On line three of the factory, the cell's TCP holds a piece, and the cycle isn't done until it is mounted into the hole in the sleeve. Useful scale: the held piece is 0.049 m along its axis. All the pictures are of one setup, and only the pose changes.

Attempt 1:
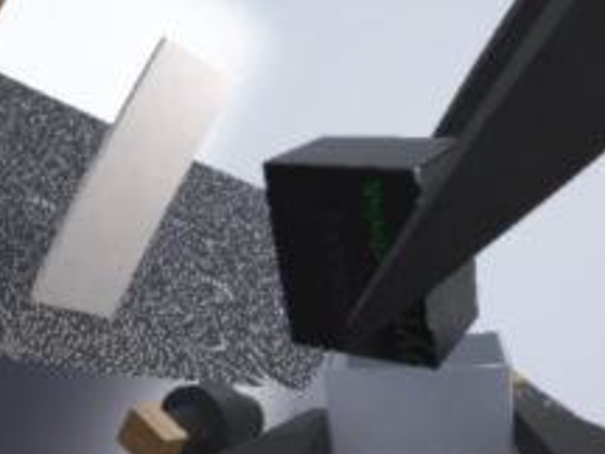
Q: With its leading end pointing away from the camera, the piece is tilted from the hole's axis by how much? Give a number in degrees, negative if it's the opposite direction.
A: 14

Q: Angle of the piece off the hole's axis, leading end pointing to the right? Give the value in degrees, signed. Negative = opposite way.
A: 3

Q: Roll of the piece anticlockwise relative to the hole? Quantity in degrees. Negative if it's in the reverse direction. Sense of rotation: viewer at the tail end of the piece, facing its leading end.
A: -24

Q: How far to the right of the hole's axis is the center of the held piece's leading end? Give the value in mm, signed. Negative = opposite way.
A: -8
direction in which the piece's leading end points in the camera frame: [0.07, 0.96, 0.27]

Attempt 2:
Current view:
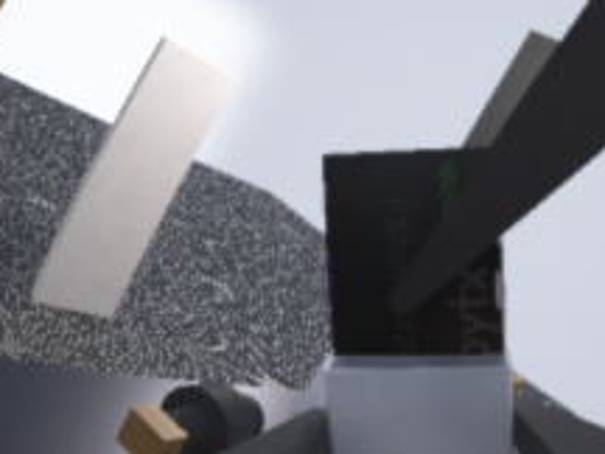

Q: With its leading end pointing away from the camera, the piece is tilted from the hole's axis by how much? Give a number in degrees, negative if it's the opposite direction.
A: -3

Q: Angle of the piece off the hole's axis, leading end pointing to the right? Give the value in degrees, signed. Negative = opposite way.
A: 0

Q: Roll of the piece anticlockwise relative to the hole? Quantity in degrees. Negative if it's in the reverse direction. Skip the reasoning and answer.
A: -6

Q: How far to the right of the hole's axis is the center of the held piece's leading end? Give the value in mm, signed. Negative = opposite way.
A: 1
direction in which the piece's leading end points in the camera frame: [0.04, 1.00, -0.01]

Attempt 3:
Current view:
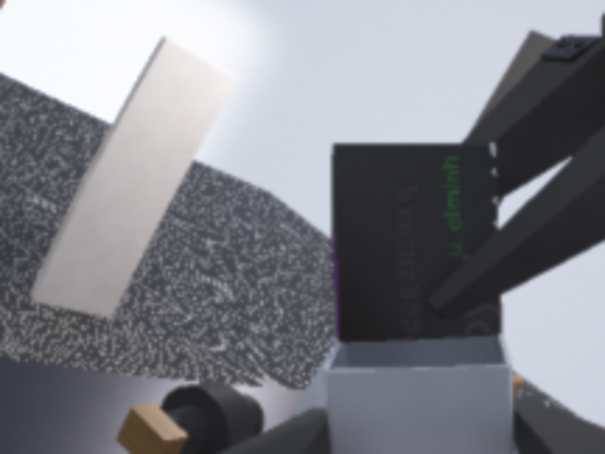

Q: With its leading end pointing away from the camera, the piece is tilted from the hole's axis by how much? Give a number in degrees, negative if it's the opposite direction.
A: -10

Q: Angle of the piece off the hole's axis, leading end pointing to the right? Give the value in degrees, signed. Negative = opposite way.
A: -1

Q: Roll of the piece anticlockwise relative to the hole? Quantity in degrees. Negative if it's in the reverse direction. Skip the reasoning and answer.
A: 11

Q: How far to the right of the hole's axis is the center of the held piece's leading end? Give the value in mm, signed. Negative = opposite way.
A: -1
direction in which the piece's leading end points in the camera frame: [0.04, 0.99, -0.14]

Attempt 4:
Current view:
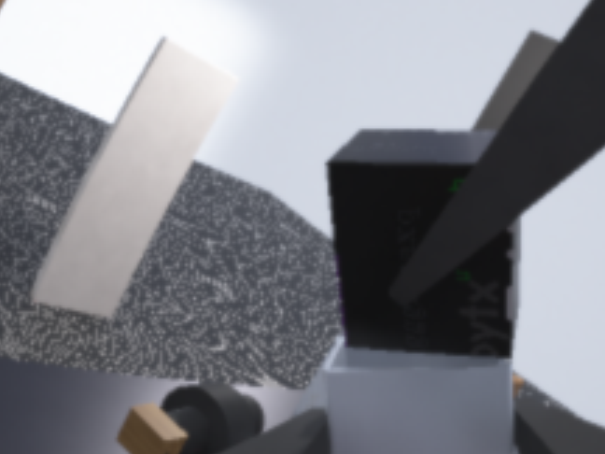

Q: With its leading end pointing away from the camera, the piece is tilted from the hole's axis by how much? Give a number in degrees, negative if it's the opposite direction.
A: 16

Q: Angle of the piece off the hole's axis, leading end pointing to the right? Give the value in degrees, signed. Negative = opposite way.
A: 0

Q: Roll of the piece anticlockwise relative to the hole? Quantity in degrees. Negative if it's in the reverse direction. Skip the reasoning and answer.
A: -10

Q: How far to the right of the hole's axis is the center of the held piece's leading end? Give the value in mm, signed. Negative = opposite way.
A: 5
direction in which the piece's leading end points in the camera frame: [0.03, 0.95, 0.32]

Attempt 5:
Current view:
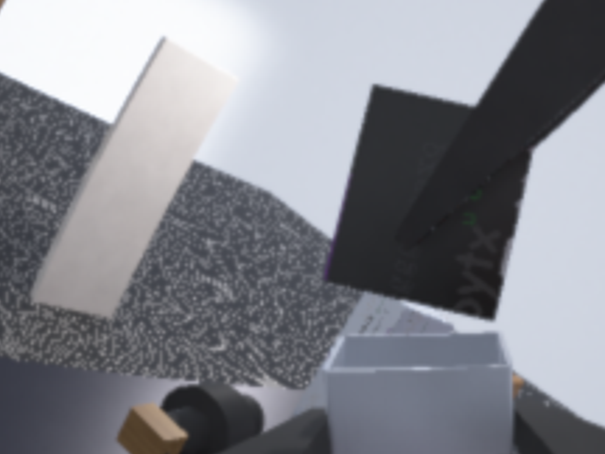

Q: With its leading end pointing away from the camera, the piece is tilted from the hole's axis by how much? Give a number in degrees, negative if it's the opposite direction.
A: -8

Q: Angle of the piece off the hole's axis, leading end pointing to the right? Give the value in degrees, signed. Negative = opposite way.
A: -16

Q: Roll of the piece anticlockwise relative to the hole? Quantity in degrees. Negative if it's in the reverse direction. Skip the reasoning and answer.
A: -2

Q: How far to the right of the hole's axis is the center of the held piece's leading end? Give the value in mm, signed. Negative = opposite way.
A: -1
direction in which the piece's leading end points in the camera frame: [-0.23, 0.97, -0.12]

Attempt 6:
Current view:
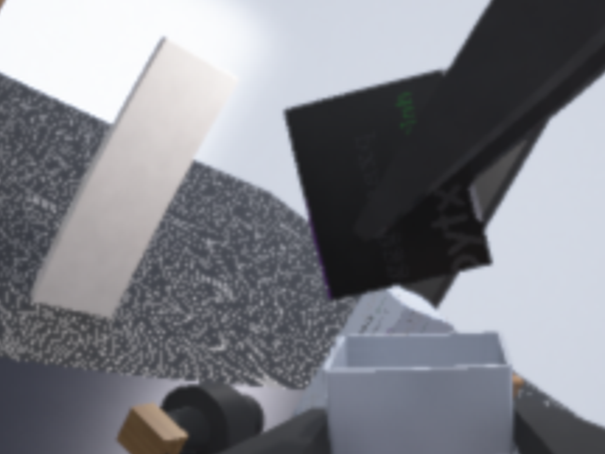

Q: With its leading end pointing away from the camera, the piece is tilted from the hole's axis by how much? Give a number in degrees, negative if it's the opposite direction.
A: -1

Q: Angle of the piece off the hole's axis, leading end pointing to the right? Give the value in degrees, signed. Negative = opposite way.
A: 11

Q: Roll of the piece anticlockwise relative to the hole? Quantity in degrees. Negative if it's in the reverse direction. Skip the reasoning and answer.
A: -2

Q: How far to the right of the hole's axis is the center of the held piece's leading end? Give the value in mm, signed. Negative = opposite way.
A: 0
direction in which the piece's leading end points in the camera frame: [0.23, 0.97, 0.02]

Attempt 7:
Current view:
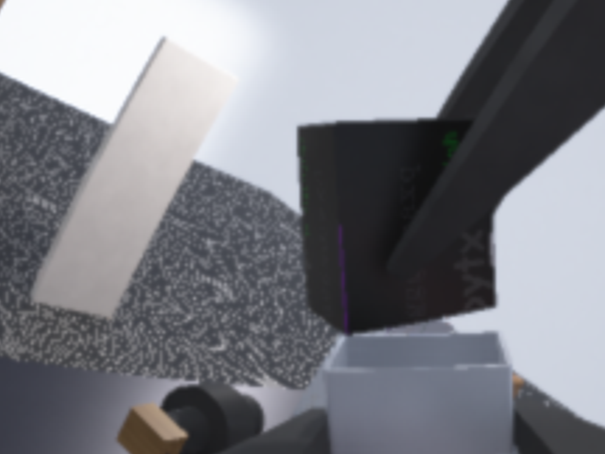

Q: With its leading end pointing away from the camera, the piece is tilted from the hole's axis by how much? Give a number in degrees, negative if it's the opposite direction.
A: 2

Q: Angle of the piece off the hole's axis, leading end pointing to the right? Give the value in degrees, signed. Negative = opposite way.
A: 0

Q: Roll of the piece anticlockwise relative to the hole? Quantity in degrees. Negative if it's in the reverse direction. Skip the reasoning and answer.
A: 30

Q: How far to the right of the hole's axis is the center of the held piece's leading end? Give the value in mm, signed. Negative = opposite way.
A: -4
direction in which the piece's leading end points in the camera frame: [0.04, 1.00, 0.07]

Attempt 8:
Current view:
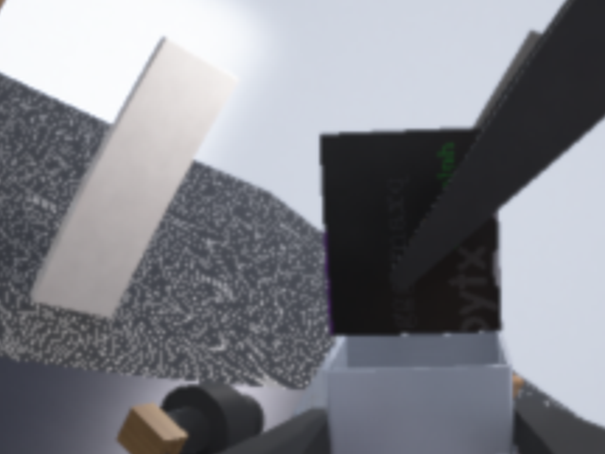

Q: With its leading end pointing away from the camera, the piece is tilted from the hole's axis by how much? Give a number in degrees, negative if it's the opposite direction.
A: 0

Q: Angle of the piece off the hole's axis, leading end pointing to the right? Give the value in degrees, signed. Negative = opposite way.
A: 0

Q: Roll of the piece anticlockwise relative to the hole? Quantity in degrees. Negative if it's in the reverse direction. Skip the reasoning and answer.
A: 0

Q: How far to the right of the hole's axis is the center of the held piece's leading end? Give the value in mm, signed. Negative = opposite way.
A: 0
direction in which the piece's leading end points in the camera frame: [0.04, 1.00, 0.04]
